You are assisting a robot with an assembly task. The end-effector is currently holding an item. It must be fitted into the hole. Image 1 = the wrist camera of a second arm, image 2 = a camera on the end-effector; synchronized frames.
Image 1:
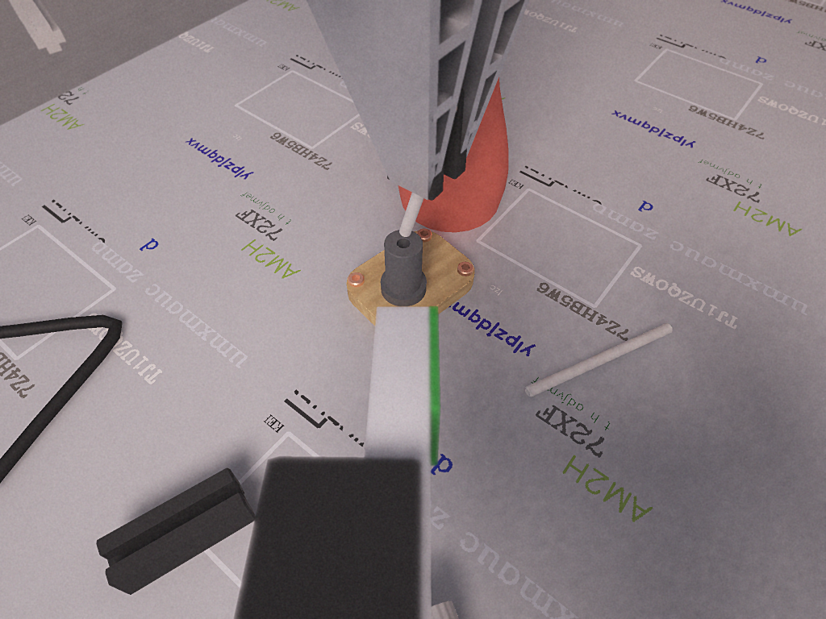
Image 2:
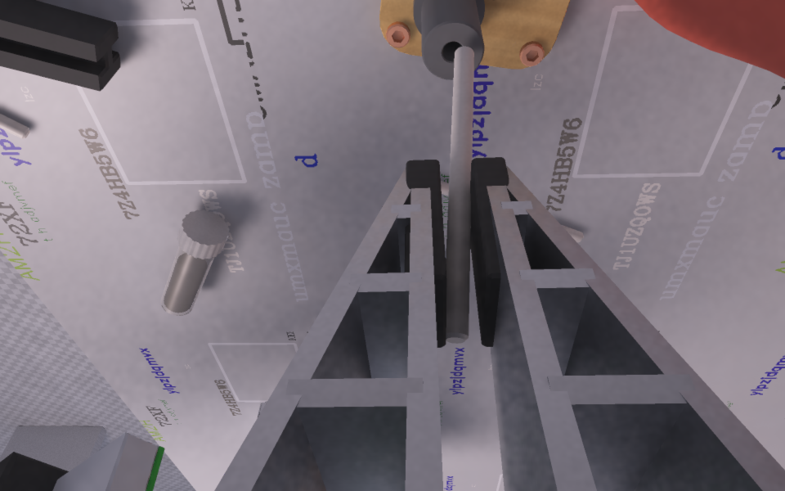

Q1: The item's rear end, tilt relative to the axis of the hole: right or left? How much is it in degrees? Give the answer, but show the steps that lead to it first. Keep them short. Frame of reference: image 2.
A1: Tip at [464, 52]
50 mm back along its center line: [457, 259]
If it were straight, that would be at [485, 205]
The difference has a component of 34.2 px left
At about 6.28 px/mm, that's 34.2 / 6.28 = 5.4 mm
Its rear end leans asin(5.4 / 50) = 6° that way, so its tip points right
Answer: 6 deg left

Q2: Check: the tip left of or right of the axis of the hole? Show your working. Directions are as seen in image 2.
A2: Tip at [464, 52], hole at [453, 52]
Gap along the axis ≈ 2.5 mm
Pushed straight in, it lands at [463, 46]
Its miss has a component of 11.2 px right
Scale that way ≈ 4.62 px/mm
Offset = 11.2 / 4.62 = 2.4 mm
Answer: right

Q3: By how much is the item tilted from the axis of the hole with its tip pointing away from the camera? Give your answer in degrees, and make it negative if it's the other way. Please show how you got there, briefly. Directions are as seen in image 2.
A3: If it were straight, the item would be seen about 26° from end-on
It's seen about 42° from end-on
Its rear end leans 42 - 26 = 16° away from the camera, so its tip points toward the camera
Answer: -16

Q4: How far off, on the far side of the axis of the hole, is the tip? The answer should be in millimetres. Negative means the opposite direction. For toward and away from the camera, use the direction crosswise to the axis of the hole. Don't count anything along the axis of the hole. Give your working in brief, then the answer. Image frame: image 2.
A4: Image 2: tip at [464, 52], hole at [453, 52]
Image 1: tip at [404, 232], hole at [403, 242]
Let g be the gap along the axis, d the offset away from image 2's camera, and s the offset to the right in image 2
s ≈ 2.4 mm
In image 2 it looks 0.3 mm out along the axis: 0.44 g + 0.9 d - 0.02 s = 0.3
In image 1 it looks 3.6 mm out along the axis: 0.68 g - 0.37 d + 0.64 s = 3.6
Solving: g = 2.6 mm, d = -0.9 mm
Answer: -0.9
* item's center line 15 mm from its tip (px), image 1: [412, 209]
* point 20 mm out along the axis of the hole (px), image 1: [403, 201]
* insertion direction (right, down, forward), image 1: [-0.01, 0.59, 0.81]
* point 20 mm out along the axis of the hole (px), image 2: [457, 99]
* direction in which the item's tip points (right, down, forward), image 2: [0.08, -0.88, 0.47]
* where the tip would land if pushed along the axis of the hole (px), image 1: [404, 237]
